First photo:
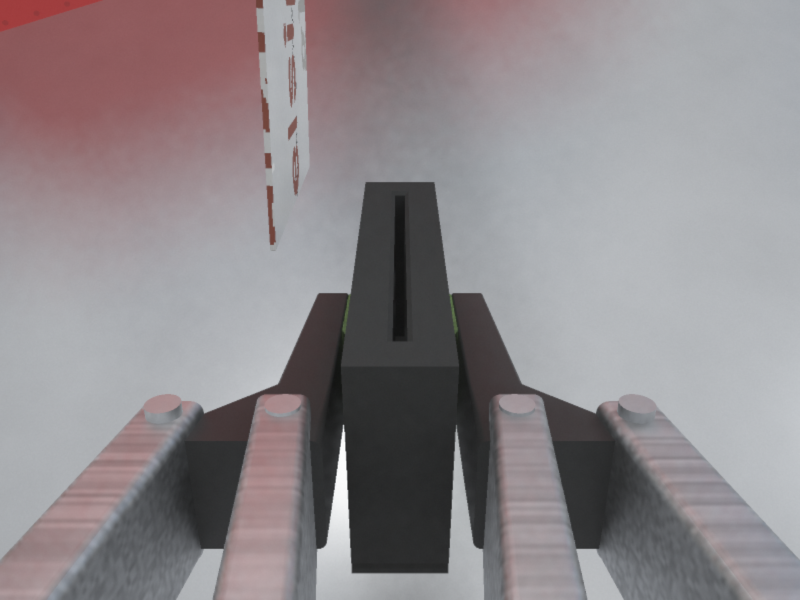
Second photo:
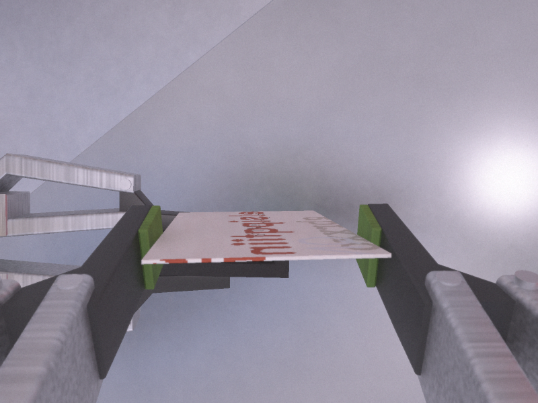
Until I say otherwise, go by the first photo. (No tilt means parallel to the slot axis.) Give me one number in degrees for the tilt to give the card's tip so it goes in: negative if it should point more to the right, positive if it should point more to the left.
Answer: -2°
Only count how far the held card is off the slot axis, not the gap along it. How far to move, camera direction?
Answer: 17.9 mm toward the camera.
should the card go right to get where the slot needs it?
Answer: yes
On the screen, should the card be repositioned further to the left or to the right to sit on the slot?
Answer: It should be repositioned further to the right.
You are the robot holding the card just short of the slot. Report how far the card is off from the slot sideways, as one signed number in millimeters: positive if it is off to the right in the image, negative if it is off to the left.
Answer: -18.2 mm
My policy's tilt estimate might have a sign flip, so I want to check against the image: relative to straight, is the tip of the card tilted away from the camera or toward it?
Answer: The tip is tilted toward the camera.
